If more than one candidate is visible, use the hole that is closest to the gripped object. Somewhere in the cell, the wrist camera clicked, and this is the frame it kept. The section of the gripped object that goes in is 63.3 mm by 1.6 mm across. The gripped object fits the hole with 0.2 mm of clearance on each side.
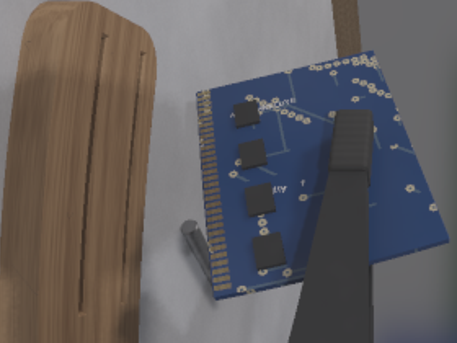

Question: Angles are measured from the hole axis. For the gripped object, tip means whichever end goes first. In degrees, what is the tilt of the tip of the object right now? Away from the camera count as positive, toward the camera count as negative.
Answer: -12°
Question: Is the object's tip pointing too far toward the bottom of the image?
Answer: Yes
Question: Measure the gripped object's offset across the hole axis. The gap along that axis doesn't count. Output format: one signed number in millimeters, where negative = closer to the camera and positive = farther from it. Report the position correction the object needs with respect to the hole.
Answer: 3.0
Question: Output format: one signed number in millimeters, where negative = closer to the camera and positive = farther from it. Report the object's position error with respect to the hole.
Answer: -3.0
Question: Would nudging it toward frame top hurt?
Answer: Yes
